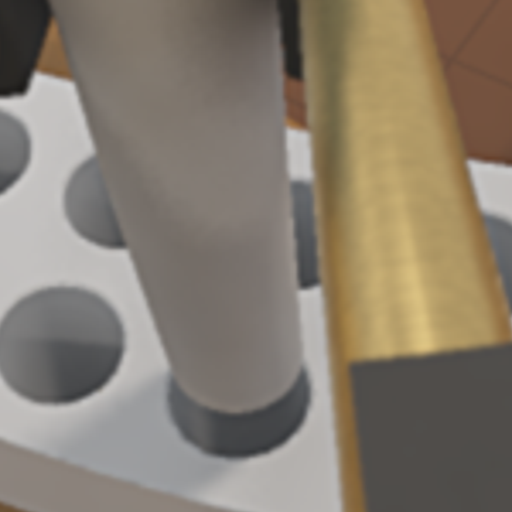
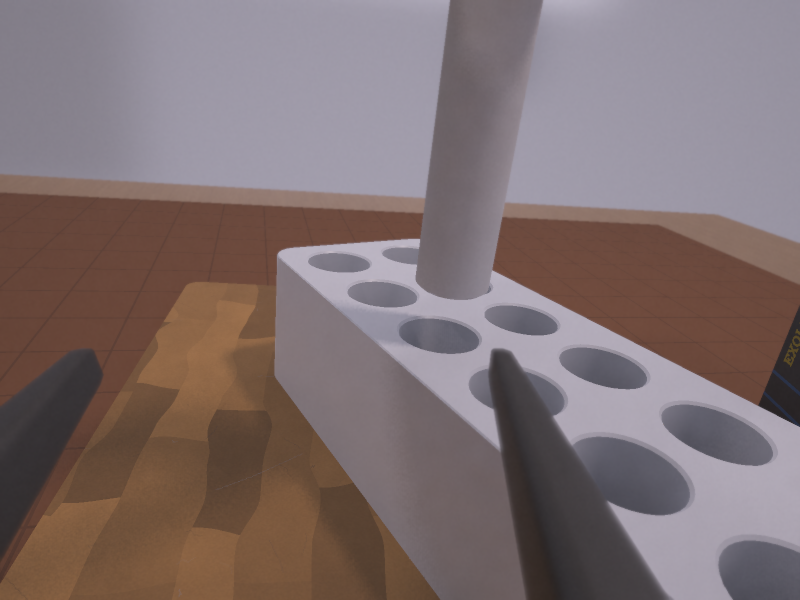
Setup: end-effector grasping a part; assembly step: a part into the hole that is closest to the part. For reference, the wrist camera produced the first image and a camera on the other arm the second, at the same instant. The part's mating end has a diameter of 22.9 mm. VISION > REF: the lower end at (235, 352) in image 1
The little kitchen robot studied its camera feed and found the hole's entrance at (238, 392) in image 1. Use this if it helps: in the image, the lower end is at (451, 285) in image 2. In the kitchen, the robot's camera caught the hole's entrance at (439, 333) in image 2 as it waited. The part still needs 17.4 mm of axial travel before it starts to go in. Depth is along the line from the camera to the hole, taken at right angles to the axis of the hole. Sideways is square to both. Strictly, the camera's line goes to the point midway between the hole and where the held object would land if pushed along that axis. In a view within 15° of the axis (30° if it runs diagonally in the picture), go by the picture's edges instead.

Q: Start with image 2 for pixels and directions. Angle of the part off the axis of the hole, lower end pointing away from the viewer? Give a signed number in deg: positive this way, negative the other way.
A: +4
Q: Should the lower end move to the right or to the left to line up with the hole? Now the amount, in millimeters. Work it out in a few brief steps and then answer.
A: Lower end at (451, 285), hole at (439, 333)
Gap along the axis ≈ 17.4 mm
Pushed straight in, it lands at (443, 335)
Its miss has a component of 4.7 px to the right
Scale that way ≈ 3.1 px/mm
Offset = 4.7 / 3.1 = 1.5 mm
Final answer: Left, 1.5 mm
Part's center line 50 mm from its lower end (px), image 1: (205, 213)
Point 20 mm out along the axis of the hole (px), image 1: (223, 347)
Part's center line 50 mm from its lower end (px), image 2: (477, 118)
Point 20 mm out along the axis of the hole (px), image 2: (447, 275)
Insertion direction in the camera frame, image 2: [-0.11, 0.92, 0.38]
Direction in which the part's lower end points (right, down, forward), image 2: [-0.10, 0.89, 0.44]
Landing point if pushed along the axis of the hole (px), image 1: (247, 391)
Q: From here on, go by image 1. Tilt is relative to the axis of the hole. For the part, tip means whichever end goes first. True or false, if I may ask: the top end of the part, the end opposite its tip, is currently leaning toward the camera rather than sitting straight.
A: True
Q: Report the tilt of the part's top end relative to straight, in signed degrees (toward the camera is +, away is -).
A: +4°
